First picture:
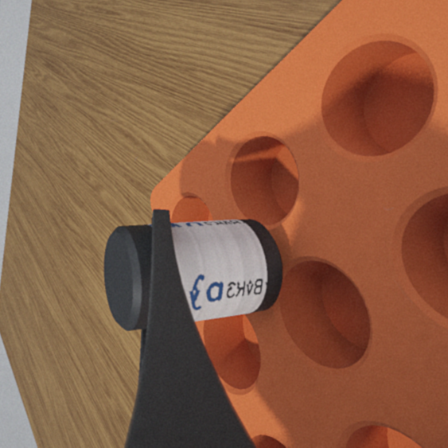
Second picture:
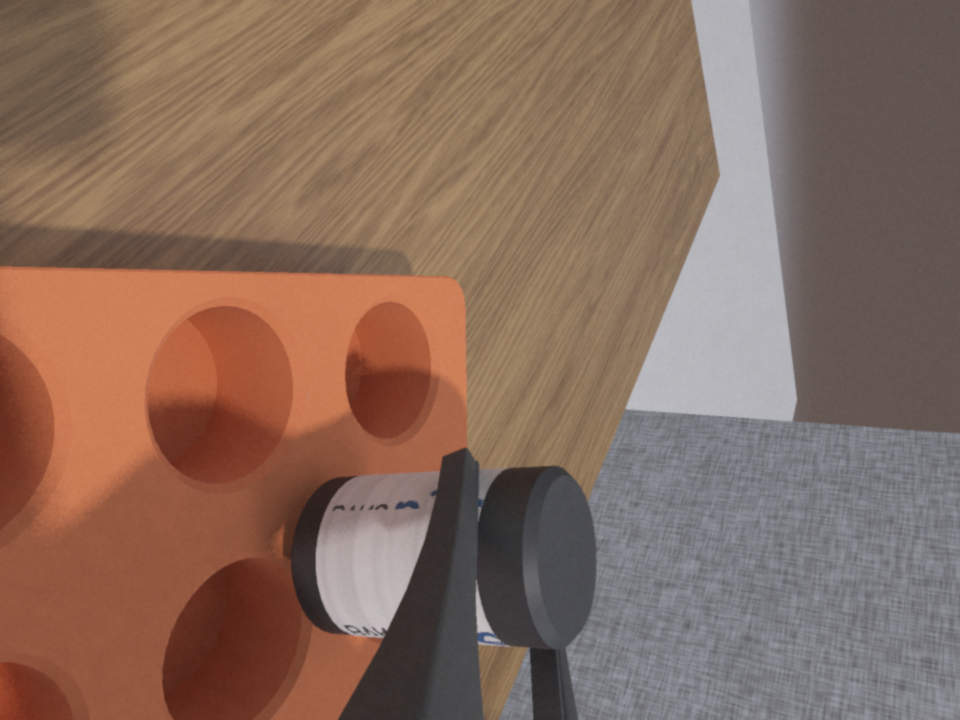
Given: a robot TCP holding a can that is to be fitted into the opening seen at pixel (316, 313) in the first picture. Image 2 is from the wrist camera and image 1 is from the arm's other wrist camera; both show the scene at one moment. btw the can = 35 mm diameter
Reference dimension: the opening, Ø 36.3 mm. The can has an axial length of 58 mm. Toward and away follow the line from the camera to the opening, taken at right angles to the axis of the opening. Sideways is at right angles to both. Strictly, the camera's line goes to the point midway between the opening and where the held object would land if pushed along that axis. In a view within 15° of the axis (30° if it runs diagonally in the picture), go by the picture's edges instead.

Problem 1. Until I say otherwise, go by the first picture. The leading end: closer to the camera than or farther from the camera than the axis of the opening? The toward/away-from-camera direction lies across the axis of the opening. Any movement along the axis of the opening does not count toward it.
Farther
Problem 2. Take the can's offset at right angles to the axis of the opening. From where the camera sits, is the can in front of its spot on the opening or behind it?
behind
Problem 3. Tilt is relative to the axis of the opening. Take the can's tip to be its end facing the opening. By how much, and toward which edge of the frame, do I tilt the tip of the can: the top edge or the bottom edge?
3.6° toward the top edge
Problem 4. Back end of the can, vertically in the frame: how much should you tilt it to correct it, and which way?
3.6°, down
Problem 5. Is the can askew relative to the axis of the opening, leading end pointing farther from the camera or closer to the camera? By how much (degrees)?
8.8° closer
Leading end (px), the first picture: (256, 263)
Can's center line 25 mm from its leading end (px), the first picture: (200, 269)
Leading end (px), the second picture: (337, 553)
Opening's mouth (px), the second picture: (244, 647)
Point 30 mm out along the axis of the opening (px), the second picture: (353, 685)
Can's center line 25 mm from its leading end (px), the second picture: (428, 553)
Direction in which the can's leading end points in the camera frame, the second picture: [-0.88, 0.11, 0.46]
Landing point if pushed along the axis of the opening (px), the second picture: (322, 549)
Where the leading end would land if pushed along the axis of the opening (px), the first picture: (264, 262)
